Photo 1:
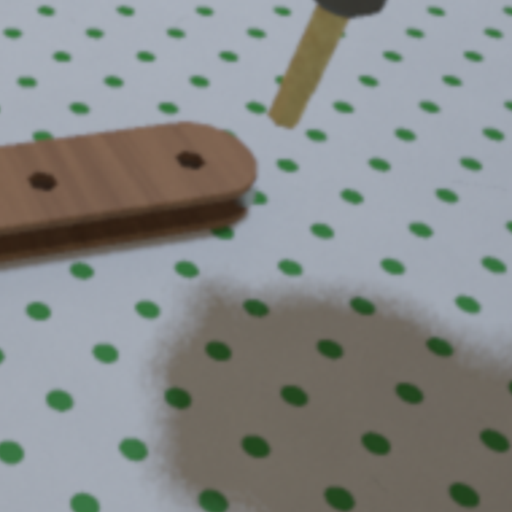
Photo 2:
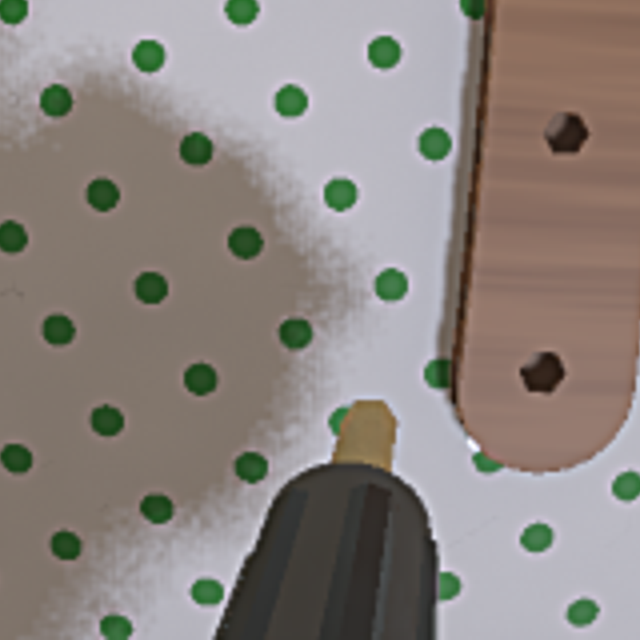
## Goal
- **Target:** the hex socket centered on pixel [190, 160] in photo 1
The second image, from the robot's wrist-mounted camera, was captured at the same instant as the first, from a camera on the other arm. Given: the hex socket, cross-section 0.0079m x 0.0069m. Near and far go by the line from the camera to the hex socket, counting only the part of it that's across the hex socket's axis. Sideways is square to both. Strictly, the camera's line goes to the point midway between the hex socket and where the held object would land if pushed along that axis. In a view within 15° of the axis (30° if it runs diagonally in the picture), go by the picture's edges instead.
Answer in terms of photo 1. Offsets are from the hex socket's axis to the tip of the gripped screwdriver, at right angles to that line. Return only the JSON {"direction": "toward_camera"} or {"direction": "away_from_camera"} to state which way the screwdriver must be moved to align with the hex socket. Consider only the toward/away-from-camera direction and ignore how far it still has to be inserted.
{"direction": "away_from_camera"}
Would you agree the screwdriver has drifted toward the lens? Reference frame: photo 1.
Yes
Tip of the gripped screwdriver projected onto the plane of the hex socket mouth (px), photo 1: [254, 237]
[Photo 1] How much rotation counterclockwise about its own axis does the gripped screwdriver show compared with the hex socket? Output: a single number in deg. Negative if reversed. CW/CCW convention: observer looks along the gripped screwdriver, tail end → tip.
+6
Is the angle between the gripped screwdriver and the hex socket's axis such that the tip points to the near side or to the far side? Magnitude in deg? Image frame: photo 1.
0 degrees
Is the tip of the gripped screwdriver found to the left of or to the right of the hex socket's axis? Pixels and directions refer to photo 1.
Right
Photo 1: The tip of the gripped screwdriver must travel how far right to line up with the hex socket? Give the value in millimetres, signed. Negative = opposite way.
-18.3
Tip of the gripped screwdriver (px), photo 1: [282, 120]
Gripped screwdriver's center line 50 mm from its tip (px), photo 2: [335, 594]
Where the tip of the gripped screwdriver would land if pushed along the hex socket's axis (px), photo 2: [359, 370]
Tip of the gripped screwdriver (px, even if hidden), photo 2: [370, 419]
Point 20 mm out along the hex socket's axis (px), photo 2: [568, 398]
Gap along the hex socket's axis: 34.2 mm
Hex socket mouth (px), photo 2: [542, 372]
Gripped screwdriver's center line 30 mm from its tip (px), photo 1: [332, 12]
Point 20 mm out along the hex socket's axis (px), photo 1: [203, 95]
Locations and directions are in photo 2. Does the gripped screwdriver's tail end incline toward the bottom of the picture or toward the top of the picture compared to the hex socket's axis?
Down
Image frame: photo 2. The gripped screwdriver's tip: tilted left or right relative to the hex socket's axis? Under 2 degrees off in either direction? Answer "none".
Right
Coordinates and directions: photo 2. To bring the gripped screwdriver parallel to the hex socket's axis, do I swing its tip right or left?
Left
